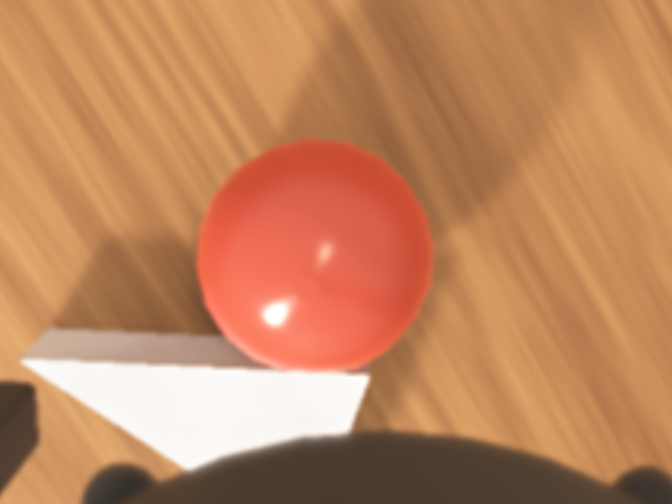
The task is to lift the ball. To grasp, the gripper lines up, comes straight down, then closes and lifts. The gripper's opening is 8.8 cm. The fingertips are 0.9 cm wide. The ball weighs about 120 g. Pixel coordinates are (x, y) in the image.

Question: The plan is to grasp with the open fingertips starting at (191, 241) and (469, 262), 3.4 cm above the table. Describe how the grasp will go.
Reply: It's held firmly, and lifts cleanly.
